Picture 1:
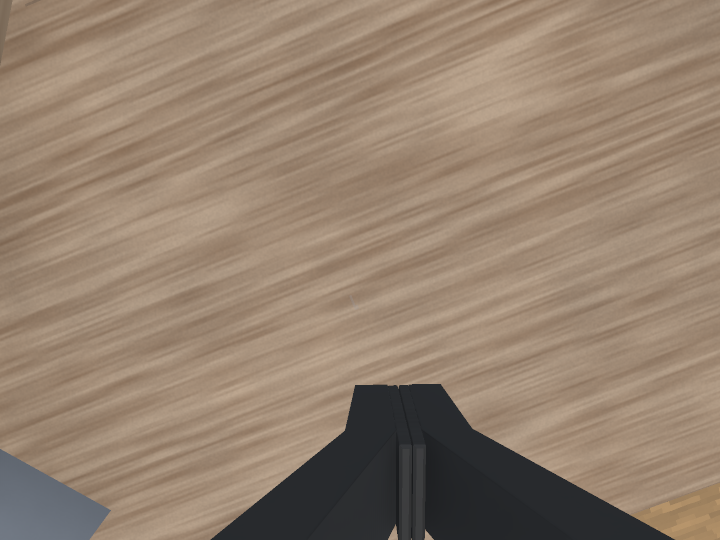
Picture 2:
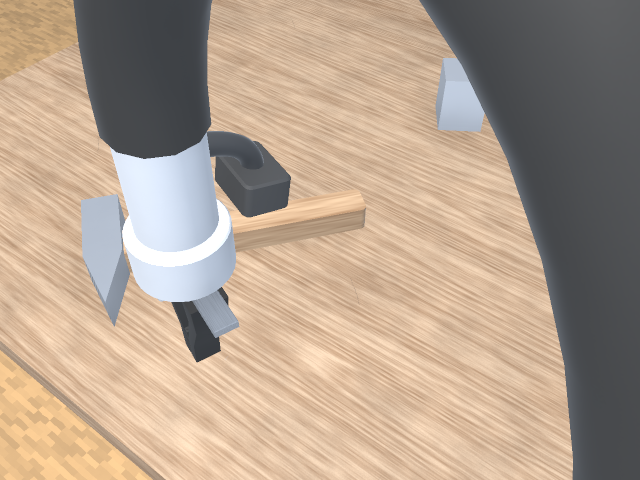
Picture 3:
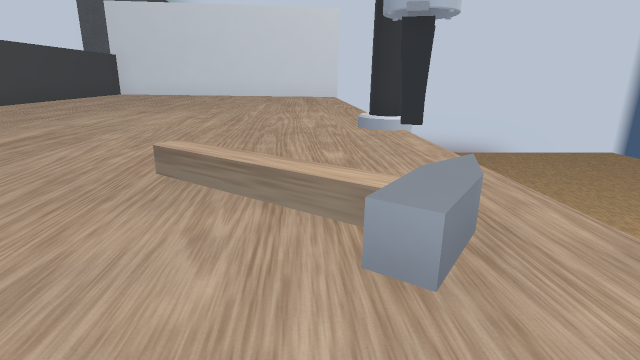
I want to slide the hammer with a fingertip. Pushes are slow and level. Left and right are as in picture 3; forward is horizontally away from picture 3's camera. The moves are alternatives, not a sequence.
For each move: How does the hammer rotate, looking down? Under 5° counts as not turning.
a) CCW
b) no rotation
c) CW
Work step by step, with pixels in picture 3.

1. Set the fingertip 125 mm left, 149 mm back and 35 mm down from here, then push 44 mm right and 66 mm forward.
Center of mass: (413, 203)
Path: (234, 222) to (319, 187)
Looking along the push, its line passes 75 mm left of the center of mass.
Pushing on the left turns it clockwise.
Answer: c

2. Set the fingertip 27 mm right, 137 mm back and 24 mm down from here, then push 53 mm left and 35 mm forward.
Center of mass: (413, 203)
Path: (517, 198) to (405, 179)
Looking along the push, its line passes 41 mm right of the center of mass.
Pushing on the right turns it counterclockwise.
Answer: a

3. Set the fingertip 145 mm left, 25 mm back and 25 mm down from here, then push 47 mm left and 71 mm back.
Center of mass: (413, 203)
Path: (244, 154) to (149, 175)
Looking along the push, its line passes 160 mm right of the center of mass.
Pushing on the right turns it counterclockwise.
Answer: a

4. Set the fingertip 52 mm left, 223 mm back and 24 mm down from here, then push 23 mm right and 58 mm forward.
Center of mass: (413, 203)
Path: (411, 282) to (430, 216)
Looking along the push, its line passes 10 mm right of the center of mass.
Pushing on the right turns it counterclockwise.
Answer: a

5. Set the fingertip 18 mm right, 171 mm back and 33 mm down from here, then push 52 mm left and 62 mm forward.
Center of mass: (413, 203)
Path: (535, 240) to (395, 196)
Looking along the push, its line passes 24 mm right of the center of mass.
Pushing on the right turns it counterclockwise.
Answer: a

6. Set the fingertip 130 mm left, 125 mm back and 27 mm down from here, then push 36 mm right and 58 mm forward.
Center of mass: (413, 203)
Path: (235, 194) to (302, 170)
Looking along the push, its line passes 94 mm left of the center of mass.
Pushing on the left turns it clockwise.
Answer: c

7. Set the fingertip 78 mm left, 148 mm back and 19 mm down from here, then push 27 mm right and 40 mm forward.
Center of mass: (413, 203)
Path: (326, 193) to (368, 174)
Looking along the push, its line passes 36 mm left of the center of mass.
Pushing on the left turns it clockwise.
Answer: c

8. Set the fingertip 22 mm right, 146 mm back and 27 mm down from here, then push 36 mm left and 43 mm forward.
Center of mass: (413, 203)
Path: (517, 209) to (425, 185)
Looking along the push, its line passes 42 mm right of the center of mass.
Pushing on the right turns it counterclockwise.
Answer: a
